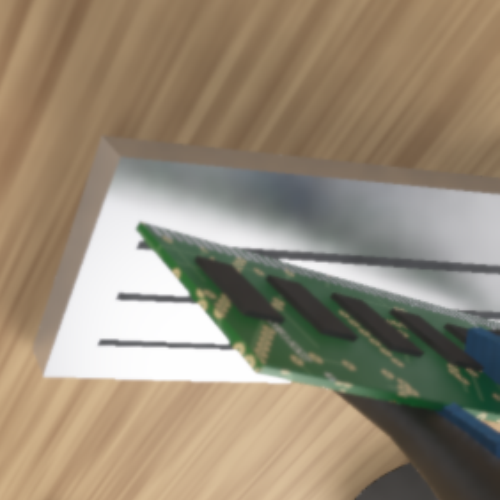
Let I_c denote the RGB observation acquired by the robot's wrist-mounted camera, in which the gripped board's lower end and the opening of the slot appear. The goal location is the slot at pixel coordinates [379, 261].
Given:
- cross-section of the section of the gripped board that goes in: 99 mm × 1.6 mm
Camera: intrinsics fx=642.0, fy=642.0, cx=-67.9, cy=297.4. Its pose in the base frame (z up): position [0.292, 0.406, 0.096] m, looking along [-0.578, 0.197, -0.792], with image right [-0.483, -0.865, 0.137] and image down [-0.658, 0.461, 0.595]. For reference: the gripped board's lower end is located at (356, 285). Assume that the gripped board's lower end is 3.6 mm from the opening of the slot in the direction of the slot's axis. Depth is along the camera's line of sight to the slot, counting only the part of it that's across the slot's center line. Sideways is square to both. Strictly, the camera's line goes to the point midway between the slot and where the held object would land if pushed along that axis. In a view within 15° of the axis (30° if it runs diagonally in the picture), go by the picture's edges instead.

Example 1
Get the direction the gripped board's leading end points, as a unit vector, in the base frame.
[0.01, 0.03, -1.00]
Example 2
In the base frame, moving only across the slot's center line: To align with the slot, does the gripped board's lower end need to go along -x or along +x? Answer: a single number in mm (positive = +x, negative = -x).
-1.0
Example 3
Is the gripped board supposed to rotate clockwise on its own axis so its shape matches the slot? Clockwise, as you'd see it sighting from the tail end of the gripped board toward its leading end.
no
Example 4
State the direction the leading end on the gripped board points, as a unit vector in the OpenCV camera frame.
[-0.17, -0.59, 0.79]
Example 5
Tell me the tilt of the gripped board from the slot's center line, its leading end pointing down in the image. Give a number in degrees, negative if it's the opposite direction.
+1
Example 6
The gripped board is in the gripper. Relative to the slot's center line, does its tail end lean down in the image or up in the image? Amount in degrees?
up, 1°
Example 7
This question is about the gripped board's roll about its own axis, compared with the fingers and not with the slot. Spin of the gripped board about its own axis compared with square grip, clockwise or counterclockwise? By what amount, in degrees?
clockwise, 29°
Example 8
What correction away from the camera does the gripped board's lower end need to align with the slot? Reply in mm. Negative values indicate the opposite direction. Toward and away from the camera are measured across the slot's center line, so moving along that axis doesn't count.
+3.7
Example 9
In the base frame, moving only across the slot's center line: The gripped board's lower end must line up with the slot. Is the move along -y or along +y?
-y
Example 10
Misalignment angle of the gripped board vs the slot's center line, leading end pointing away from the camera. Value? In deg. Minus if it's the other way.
-1
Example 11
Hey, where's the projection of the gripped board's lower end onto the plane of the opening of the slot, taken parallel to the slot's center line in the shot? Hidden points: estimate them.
(343, 274)
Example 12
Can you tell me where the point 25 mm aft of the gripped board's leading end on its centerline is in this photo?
(468, 379)
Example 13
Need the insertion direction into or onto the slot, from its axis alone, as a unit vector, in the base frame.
[0.00, 0.00, -1.00]
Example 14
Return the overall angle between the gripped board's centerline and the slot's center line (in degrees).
2°
